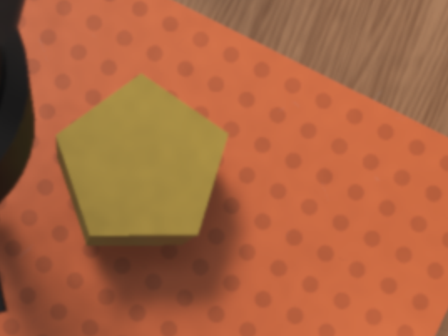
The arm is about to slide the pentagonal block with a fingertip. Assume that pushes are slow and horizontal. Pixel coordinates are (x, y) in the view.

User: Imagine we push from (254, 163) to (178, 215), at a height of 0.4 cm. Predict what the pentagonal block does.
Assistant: It slides, and turns clockwise by about 15° (seen from above).
